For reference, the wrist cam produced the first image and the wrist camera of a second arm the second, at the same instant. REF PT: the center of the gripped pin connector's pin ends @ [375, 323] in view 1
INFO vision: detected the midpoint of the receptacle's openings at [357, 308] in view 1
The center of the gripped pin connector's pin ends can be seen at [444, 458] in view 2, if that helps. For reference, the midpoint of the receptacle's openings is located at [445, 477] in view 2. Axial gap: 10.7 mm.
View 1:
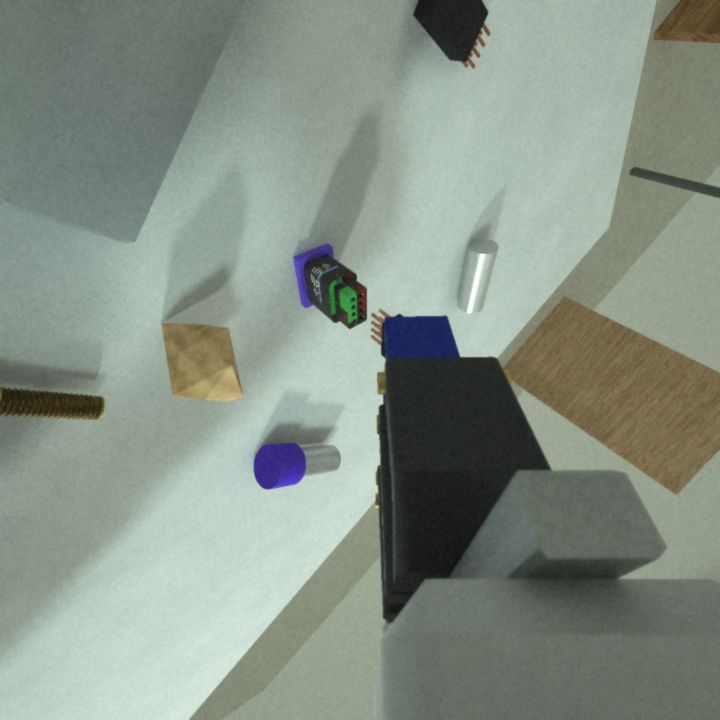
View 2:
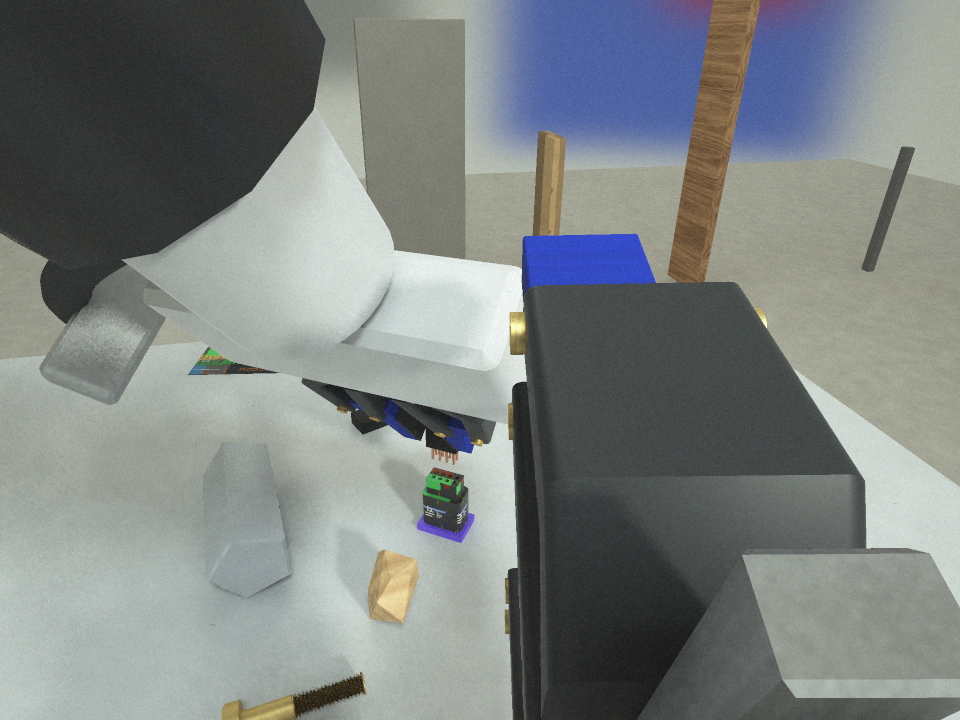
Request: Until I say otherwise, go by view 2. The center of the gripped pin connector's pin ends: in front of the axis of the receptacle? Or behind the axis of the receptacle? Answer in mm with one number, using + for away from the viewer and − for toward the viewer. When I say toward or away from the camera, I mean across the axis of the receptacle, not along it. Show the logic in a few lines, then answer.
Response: View 2: tip at [444, 458], receptacle at [445, 477]
View 1: tip at [375, 323], receptacle at [357, 308]
Let g be the gap along the axis, d the offset away from view 2's camera, and s the offset to the right in view 2
s ≈ 0.1 mm
In view 2 it looks 8.2 mm out along the axis: 0.77 g + 0.64 d = 8.2
In view 1 it looks 0.1 mm across the axis (down is positive): -0.98 d + 0.2 s = 0.1
Solving: g = 10.7 mm, d = -0.1 mm
Final answer: -0.1
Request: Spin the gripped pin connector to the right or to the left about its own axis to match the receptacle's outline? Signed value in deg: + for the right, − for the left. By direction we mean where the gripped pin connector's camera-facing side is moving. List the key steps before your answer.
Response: Across its tip, its midline runs from [433, 455] to [456, 462]
Matched to the receptacle, that would run from [433, 455] to [456, 462]
So it's rolled about 0°
Final answer: 0
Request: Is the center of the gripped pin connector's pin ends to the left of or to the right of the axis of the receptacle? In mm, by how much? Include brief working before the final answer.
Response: Tip at [444, 458], receptacle at [445, 477]
Gap along the axis ≈ 10.7 mm
Pushed straight in, it lands at [445, 477]
Its miss has a component of 0.3 px to the right
Scale that way ≈ 2.13 px/mm
Offset = 0.3 / 2.13 = 0.1 mm
Final answer: 0.1 mm right
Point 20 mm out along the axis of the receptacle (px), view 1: [393, 336]
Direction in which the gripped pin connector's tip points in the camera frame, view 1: [-0.62, -0.56, 0.55]
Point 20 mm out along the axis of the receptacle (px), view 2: [444, 442]
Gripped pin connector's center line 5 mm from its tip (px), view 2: [444, 450]
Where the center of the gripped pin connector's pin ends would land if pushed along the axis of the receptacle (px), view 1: [357, 309]
